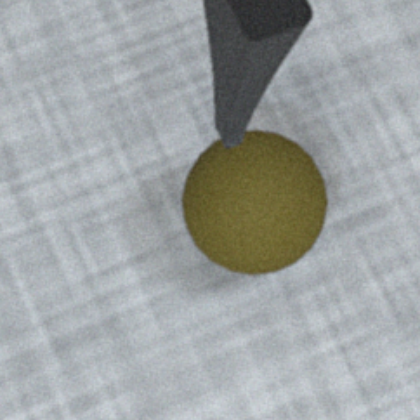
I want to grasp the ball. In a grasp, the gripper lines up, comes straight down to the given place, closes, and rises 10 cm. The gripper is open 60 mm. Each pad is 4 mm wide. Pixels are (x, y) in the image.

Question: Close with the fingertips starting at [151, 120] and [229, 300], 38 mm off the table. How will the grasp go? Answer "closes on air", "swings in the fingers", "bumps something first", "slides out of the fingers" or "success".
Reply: closes on air
